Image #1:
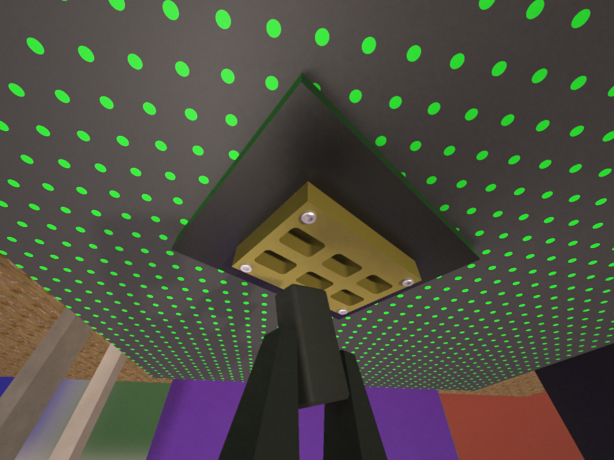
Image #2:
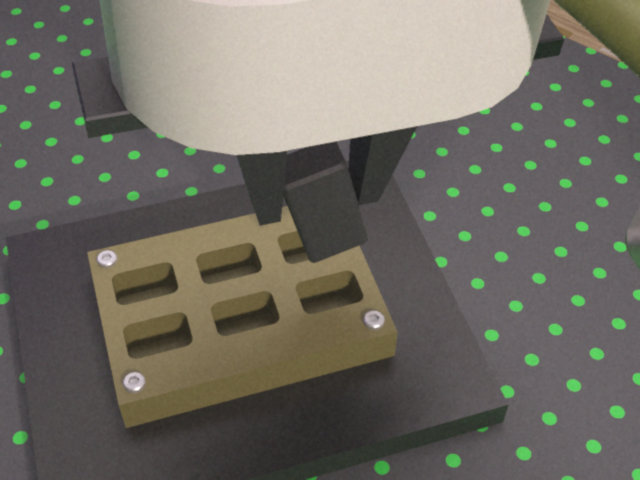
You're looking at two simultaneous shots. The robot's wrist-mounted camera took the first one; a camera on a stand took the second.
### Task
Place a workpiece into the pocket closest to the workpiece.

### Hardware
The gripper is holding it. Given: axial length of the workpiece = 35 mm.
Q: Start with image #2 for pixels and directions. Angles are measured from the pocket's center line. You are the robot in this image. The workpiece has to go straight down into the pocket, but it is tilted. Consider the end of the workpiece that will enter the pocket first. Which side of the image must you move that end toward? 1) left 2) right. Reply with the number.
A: 1
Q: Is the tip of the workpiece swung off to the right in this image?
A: Yes.
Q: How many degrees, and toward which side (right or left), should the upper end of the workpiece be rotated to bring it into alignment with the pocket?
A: 12° to the right
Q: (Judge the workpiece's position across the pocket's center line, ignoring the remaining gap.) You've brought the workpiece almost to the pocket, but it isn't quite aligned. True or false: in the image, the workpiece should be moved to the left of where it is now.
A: True
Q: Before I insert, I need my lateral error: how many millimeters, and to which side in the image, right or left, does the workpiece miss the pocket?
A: 1.2 mm, right
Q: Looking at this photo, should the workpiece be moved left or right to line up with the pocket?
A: It should be moved left.
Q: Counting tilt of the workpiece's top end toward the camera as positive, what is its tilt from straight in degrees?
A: 5°
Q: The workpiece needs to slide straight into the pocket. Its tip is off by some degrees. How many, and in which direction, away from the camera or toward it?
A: 5 degrees, away from the camera.
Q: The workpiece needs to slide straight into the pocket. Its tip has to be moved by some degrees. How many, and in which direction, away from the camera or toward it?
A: 5 degrees, toward the camera.
